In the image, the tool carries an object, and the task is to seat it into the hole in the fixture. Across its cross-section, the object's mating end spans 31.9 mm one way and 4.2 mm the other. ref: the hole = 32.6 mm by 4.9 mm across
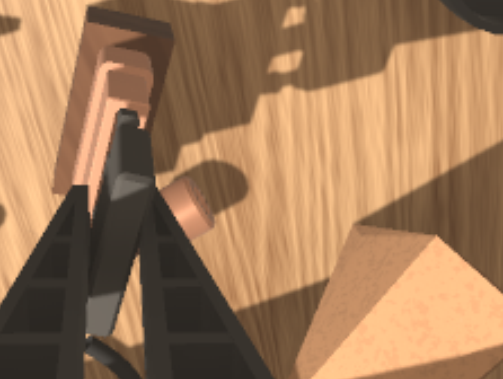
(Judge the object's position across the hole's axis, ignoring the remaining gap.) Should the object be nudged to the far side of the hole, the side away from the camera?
Yes
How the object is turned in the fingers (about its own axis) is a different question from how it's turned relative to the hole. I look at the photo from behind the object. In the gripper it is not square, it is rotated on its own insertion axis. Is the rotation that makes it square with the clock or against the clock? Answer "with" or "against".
against
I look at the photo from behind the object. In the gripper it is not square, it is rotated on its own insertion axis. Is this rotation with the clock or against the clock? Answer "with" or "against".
with
